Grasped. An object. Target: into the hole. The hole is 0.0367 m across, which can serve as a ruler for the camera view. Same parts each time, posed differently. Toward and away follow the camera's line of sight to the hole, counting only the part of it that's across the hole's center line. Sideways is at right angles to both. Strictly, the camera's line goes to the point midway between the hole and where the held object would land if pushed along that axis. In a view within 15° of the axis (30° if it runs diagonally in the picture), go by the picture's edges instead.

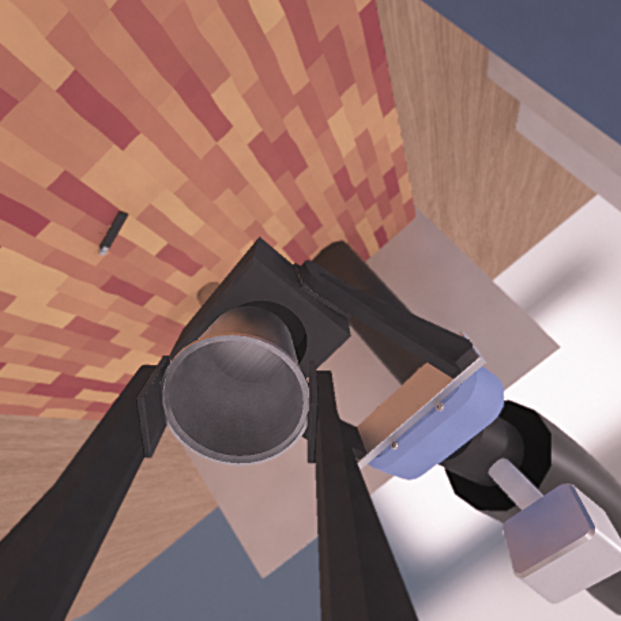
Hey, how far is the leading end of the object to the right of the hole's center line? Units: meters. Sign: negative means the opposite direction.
-0.0048
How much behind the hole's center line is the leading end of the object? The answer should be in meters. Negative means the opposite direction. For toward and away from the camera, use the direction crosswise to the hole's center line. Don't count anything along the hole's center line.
-0.0004
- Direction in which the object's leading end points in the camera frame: [0.01, -0.44, 0.90]

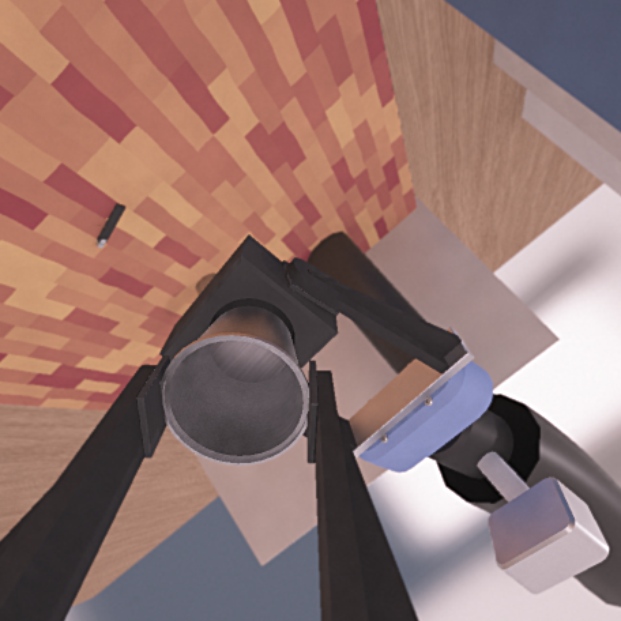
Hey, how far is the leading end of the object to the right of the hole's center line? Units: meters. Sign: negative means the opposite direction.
+0.0001
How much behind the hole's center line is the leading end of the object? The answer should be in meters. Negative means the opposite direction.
-0.0023
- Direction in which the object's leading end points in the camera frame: [0.01, -0.44, 0.90]

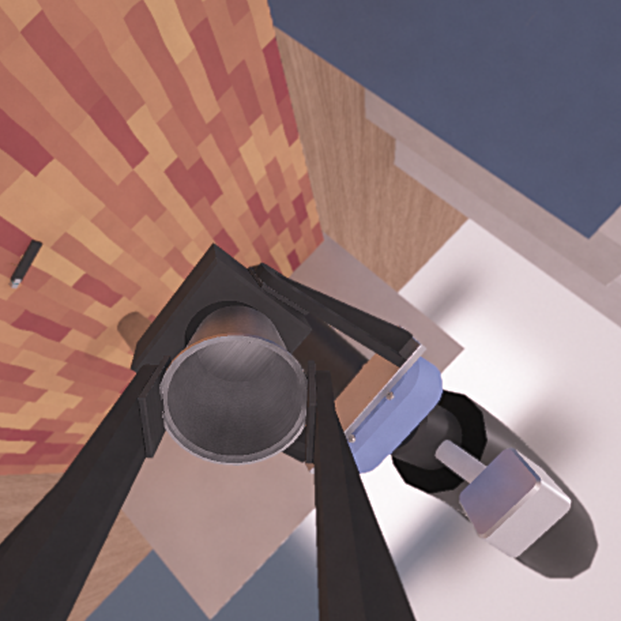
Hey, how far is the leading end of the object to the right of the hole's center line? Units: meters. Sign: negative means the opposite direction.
+0.0032
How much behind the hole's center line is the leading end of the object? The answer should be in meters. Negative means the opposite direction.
-0.0023
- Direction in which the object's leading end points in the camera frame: [-0.10, -0.44, 0.89]

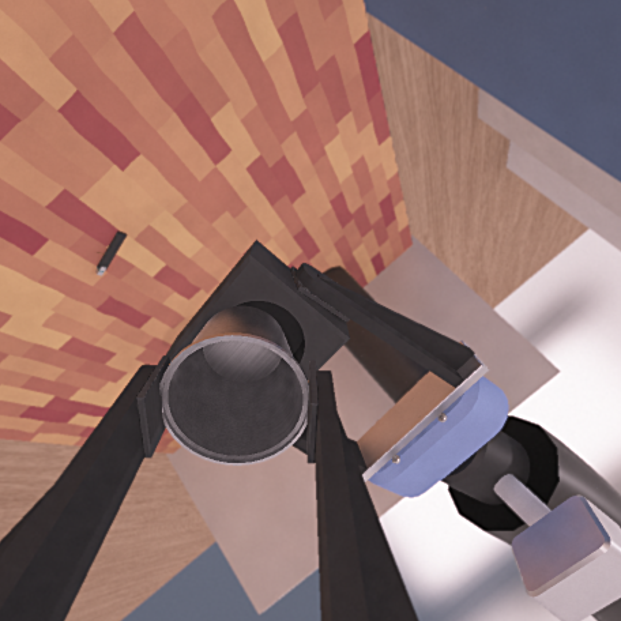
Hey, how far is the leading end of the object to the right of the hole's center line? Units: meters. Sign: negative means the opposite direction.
-0.0060
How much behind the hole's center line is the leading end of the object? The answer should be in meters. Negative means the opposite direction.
+0.0020
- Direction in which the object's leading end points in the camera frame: [-0.05, -0.44, 0.90]

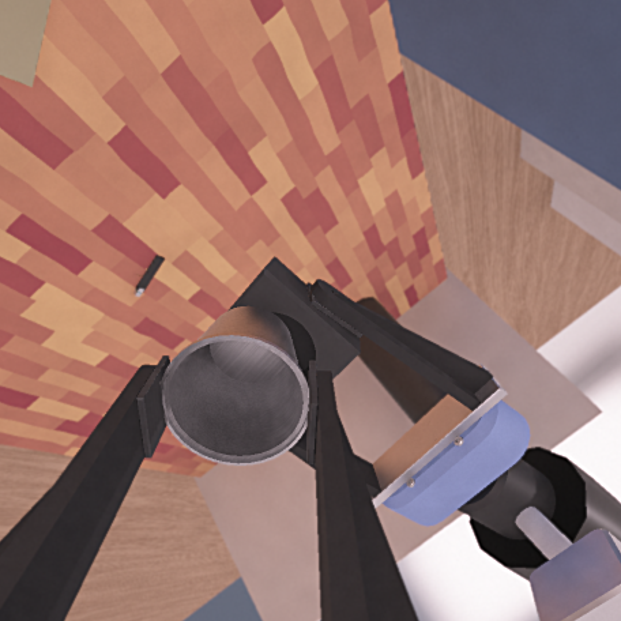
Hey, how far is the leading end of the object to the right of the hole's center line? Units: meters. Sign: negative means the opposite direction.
-0.0094
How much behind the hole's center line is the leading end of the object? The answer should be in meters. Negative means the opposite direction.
-0.0014
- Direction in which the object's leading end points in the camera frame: [0.01, -0.44, 0.90]

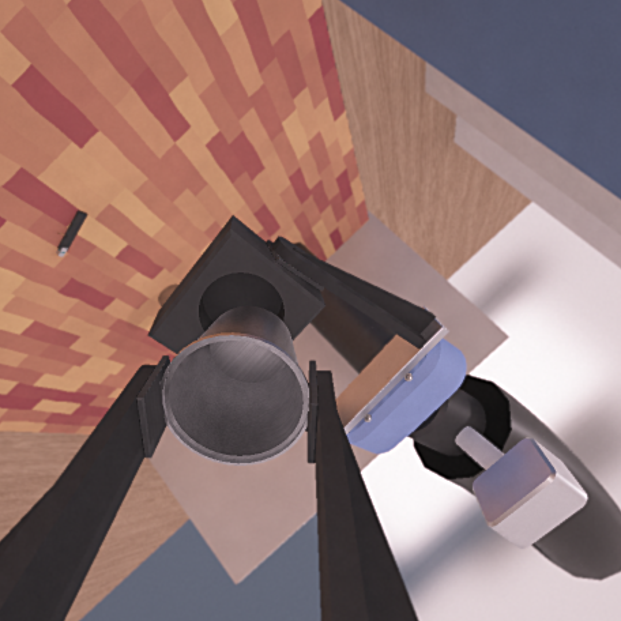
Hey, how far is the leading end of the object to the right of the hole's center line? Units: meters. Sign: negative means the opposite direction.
+0.0036
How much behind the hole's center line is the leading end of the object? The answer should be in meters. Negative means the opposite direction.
+0.0060
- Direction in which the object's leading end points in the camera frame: [0.01, -0.44, 0.90]

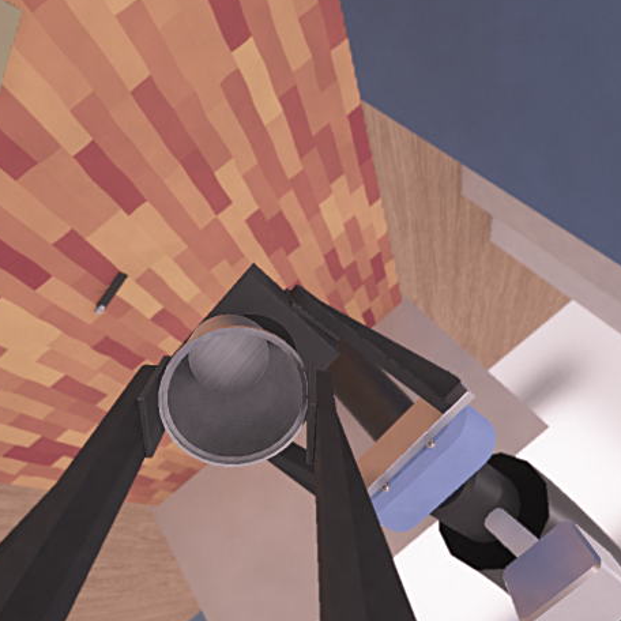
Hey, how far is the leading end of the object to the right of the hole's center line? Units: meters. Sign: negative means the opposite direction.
-0.0092
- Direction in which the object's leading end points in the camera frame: [-0.19, -0.33, 0.93]

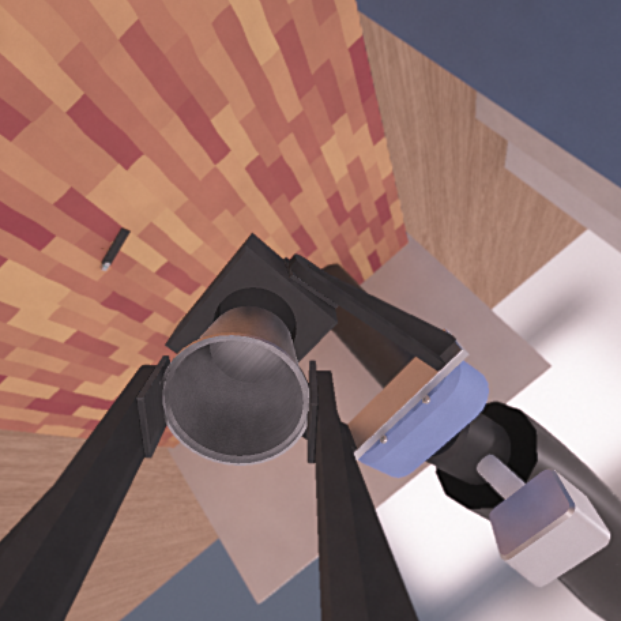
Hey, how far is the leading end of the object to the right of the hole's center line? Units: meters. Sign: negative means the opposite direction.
0.0000
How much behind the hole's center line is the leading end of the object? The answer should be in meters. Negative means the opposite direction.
0.0000
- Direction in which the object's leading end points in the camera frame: [0.01, -0.44, 0.90]
